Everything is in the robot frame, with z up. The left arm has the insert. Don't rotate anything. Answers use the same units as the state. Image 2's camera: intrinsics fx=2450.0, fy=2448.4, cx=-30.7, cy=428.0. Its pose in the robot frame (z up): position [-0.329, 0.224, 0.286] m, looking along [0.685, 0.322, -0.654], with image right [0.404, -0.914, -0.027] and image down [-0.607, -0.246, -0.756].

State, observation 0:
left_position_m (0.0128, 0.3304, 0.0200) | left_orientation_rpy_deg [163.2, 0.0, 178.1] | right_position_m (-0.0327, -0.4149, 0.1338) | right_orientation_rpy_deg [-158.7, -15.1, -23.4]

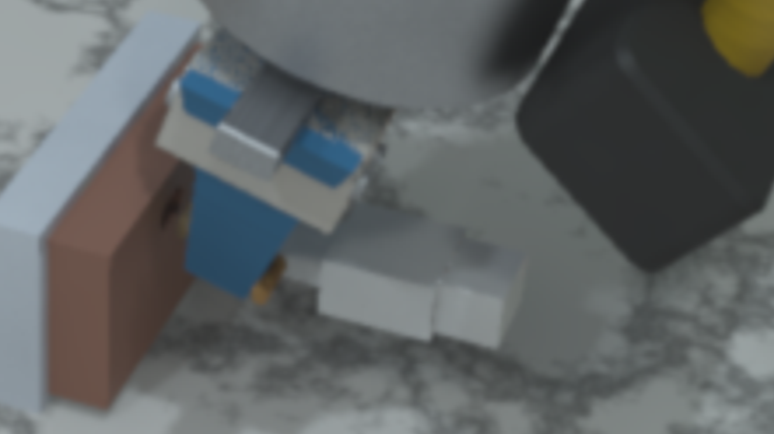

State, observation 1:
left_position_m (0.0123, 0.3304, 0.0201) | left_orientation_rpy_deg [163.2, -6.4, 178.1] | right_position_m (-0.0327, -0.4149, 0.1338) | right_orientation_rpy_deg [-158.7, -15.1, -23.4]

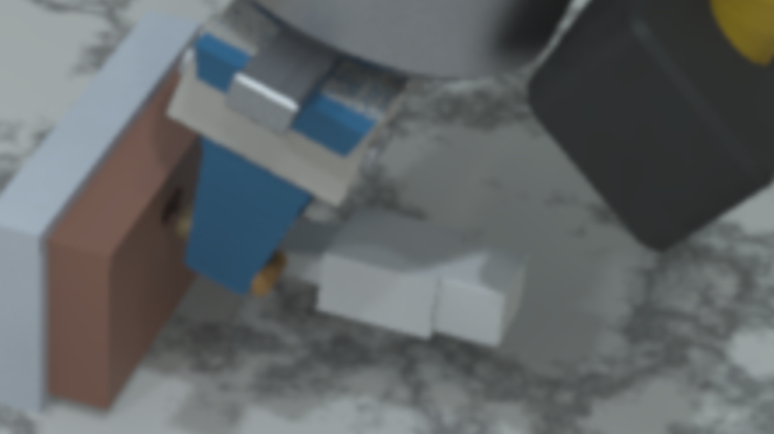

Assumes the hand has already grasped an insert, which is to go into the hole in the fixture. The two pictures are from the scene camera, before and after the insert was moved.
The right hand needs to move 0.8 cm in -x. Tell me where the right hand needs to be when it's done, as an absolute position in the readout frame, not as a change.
(-0.0407, -0.4149, 0.1338)
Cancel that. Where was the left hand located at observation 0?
(0.0128, 0.3304, 0.0200)
